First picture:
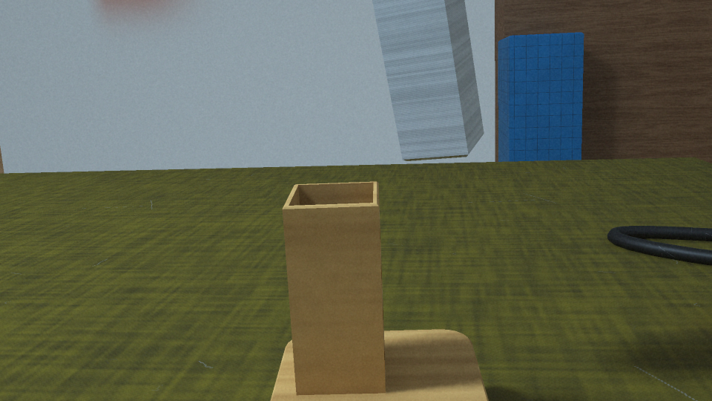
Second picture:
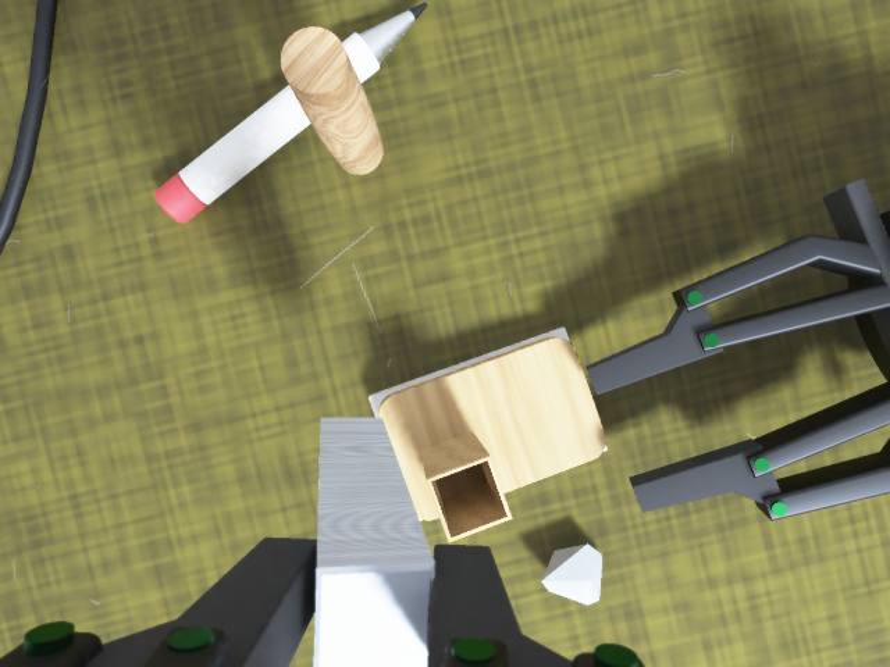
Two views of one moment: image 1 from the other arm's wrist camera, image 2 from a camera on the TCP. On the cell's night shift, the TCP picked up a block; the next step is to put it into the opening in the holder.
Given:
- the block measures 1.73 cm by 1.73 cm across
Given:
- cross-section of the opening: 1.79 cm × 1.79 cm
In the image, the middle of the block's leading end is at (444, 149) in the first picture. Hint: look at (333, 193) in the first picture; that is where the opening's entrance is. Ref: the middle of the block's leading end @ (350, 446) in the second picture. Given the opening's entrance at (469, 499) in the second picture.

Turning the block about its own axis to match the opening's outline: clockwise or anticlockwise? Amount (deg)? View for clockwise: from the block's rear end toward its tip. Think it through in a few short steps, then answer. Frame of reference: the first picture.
Across its tip, its midline runs from (416, 151) to (474, 146)
Matched to the opening, that would run from (414, 154) to (474, 143)
So it's rolled about 22° clockwise
So: 22 degrees anticlockwise

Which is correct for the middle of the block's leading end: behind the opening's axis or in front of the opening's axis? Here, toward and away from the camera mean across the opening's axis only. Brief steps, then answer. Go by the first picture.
The first picture: tip at (444, 149), opening at (333, 193)
The second picture: tip at (350, 446), opening at (469, 499)
Let g be the gap along the axis, d the offset away from the first picture's camera, and s the offset to the right in the first picture
s ≈ 27.2 mm
In the first picture it looks 10.0 mm out along the axis: 0.97 g + 0.25 d - 0.02 s = 10.0
In the second picture it looks -25.9 mm across the axis (right is positive): -1.0 d + 0.06 s = -25.9
Solving: g = 3.8 mm, d = 27.5 mm
So: Behind

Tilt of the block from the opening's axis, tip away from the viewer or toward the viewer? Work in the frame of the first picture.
Away

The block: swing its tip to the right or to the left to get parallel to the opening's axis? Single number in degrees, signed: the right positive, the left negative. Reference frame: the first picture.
-9
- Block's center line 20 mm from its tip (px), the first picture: (431, 73)
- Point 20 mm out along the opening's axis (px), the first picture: (328, 104)
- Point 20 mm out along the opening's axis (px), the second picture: (477, 519)
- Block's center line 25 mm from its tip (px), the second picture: (354, 476)
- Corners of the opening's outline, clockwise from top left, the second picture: (430, 481), (487, 460), (507, 516), (451, 538)
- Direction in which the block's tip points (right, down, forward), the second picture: [-0.19, -0.12, 0.97]
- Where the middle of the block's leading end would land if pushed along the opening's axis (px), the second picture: (351, 443)
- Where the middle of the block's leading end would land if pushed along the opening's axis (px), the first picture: (444, 163)

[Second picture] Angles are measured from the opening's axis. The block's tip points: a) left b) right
a

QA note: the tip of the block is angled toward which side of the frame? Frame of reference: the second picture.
Left
